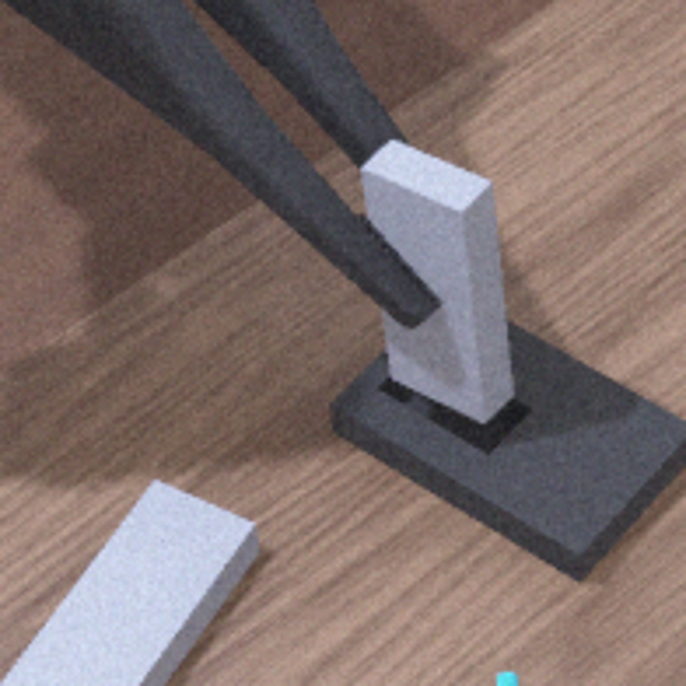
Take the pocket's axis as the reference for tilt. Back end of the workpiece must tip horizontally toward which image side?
Right

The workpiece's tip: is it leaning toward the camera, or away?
toward

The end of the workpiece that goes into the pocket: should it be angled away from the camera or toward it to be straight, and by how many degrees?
Away from the camera, 5.8°

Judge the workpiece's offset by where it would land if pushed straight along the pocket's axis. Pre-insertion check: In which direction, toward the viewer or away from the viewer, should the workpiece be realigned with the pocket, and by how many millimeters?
Away from the viewer, 2.3 mm

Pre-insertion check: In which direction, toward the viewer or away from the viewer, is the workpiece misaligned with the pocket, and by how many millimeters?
Toward the viewer, 2.3 mm

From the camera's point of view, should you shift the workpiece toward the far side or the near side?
The far side
